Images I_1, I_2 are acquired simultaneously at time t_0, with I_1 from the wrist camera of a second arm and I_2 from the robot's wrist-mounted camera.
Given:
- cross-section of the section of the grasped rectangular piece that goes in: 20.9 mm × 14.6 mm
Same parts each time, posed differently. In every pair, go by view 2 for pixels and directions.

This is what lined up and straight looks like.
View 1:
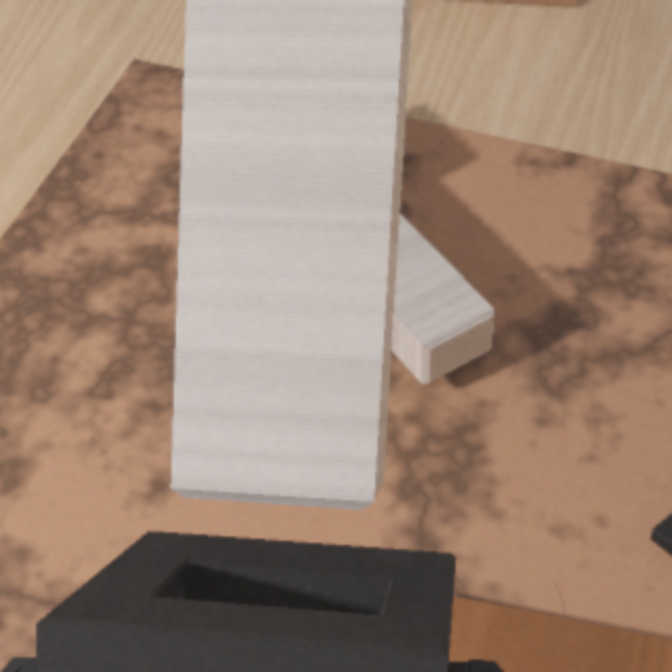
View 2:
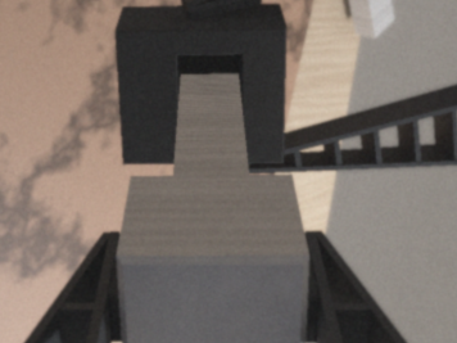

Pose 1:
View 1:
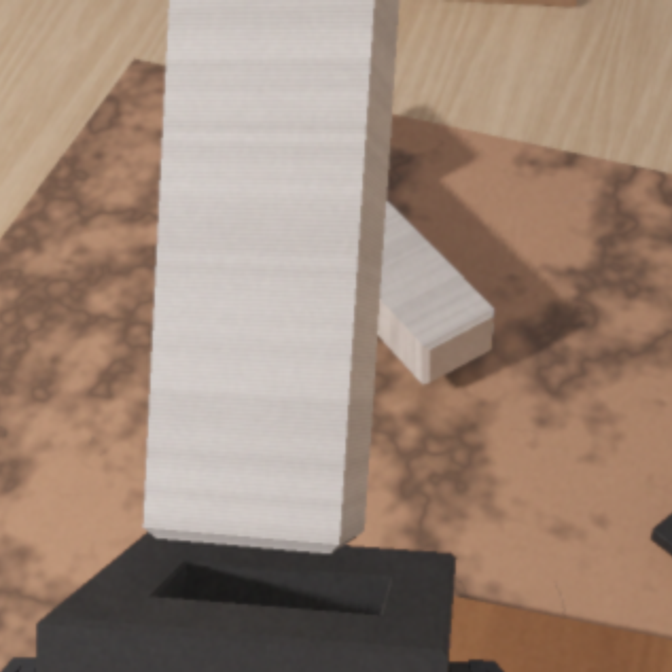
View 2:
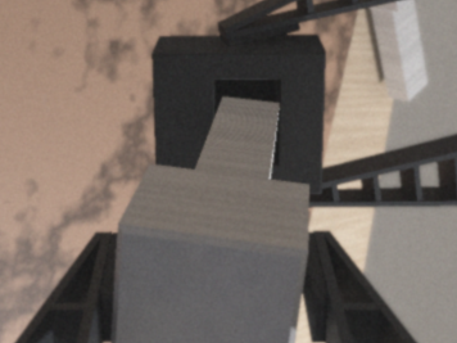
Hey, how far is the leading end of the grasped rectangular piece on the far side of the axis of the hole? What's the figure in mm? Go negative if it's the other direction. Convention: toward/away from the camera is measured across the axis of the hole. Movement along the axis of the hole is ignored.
2.4
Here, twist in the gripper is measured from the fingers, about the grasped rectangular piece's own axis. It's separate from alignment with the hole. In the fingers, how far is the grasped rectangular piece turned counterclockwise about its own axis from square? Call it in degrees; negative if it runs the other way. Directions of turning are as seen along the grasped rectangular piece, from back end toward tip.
-6
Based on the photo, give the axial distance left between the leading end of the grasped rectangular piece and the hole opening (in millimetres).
5.0

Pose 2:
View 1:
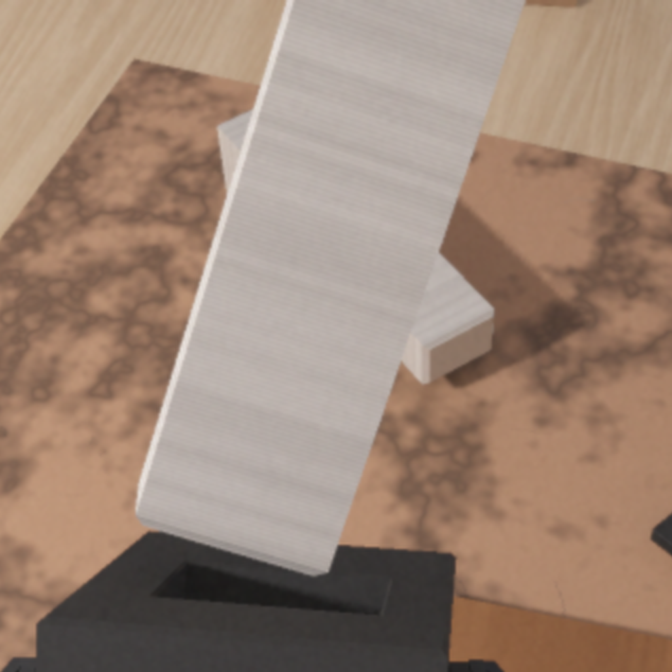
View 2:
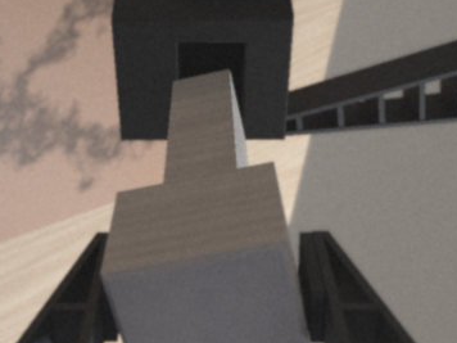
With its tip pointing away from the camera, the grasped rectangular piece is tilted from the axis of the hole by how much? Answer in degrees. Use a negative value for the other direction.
16
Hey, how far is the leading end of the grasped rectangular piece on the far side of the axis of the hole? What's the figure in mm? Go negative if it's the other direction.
5.7
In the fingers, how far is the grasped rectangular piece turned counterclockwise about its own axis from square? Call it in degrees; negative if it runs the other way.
12
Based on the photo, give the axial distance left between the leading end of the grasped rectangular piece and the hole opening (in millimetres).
5.1

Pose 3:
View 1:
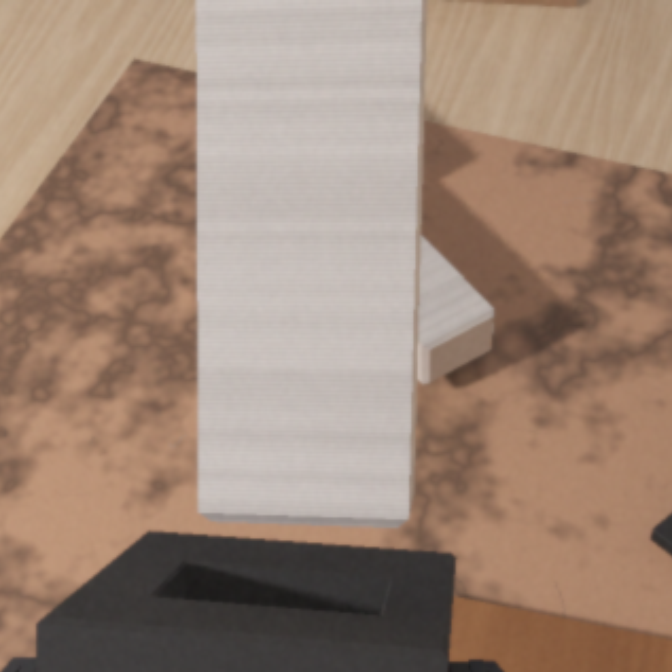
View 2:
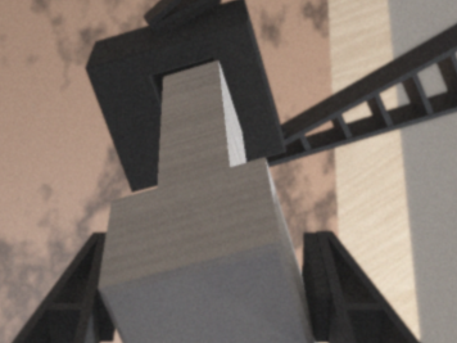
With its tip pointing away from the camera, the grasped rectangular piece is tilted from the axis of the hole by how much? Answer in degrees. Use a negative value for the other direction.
-2
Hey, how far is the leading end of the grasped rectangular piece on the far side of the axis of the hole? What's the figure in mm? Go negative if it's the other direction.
-4.6
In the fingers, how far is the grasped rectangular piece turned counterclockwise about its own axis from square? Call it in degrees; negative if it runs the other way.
16
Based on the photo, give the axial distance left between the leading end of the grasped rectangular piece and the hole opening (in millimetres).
8.9
